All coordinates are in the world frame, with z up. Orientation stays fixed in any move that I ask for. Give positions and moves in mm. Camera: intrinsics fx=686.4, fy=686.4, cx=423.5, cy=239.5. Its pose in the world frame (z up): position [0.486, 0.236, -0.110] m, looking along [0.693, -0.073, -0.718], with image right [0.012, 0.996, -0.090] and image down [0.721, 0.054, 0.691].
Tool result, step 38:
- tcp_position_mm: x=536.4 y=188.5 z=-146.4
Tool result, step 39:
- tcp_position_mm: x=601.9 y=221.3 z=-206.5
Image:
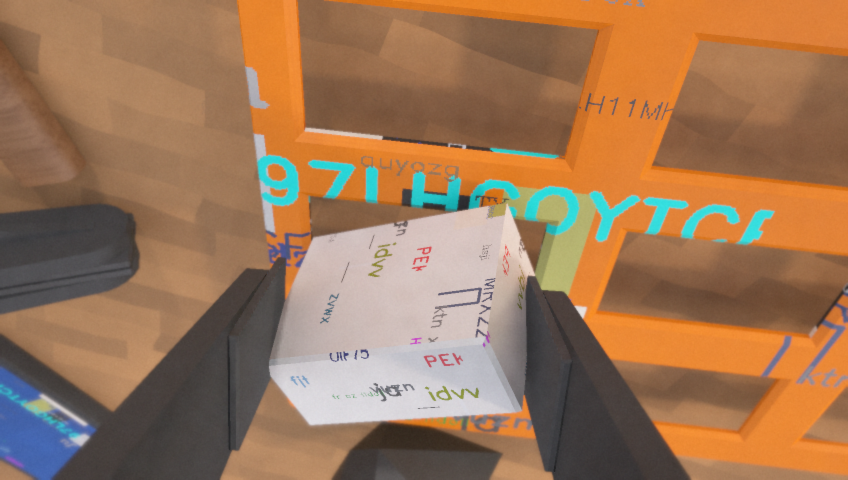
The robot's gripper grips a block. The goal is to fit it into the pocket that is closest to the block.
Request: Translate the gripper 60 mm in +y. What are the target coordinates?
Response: x=601.9 y=281.3 z=-206.5
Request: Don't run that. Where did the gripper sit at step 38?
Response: x=536.4 y=188.5 z=-146.4
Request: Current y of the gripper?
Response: 221.3
